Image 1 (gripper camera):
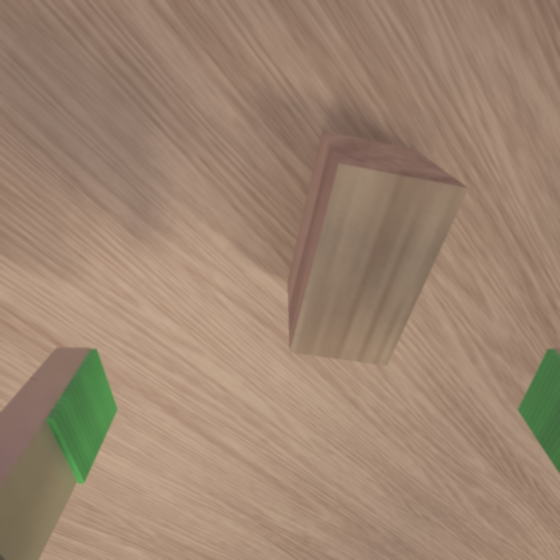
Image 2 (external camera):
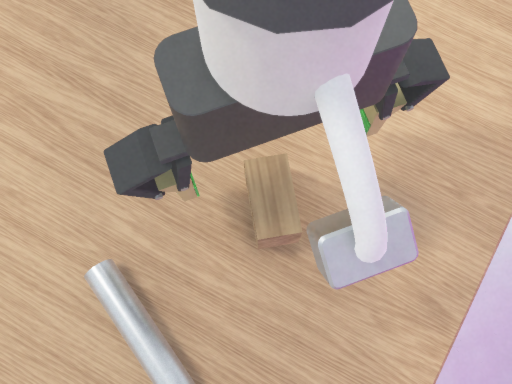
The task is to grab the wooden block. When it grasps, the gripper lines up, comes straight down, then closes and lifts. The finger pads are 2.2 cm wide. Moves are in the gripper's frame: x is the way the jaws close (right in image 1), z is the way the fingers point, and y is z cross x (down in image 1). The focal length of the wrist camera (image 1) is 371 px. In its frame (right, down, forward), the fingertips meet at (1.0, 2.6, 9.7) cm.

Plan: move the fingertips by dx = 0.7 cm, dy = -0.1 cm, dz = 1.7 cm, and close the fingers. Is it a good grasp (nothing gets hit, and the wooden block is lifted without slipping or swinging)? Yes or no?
Yes
